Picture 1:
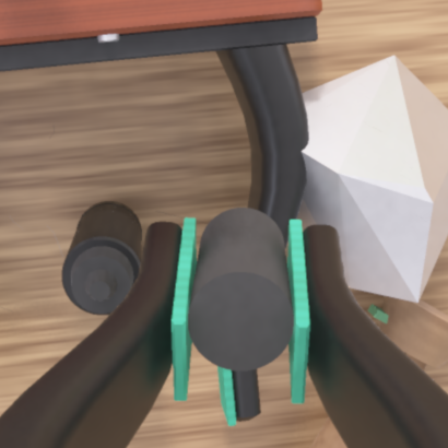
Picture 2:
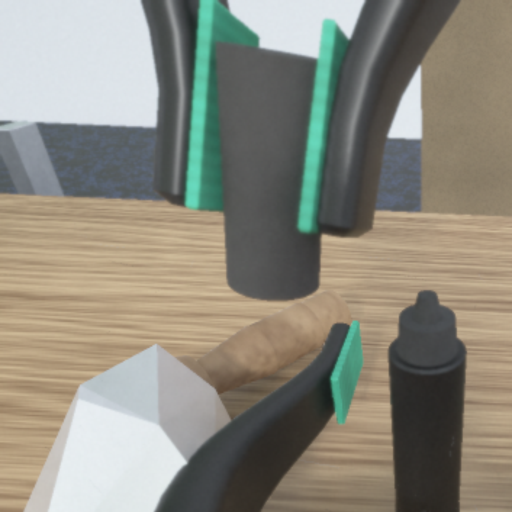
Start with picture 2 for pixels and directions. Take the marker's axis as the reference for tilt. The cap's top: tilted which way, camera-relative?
Away from the camera.
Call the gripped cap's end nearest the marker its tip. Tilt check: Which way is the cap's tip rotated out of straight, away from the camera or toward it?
The tip is rotated 4° toward the camera.
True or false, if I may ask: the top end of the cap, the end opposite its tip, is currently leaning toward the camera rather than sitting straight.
False
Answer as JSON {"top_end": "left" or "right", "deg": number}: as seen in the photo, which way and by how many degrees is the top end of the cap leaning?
{"top_end": "right", "deg": 8}
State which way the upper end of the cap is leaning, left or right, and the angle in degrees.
Right, 8 degrees
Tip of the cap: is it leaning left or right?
Left.
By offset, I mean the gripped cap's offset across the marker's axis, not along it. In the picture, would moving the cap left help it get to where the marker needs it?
No
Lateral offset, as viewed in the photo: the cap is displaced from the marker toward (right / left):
Left
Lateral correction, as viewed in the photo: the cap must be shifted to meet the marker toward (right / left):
Right
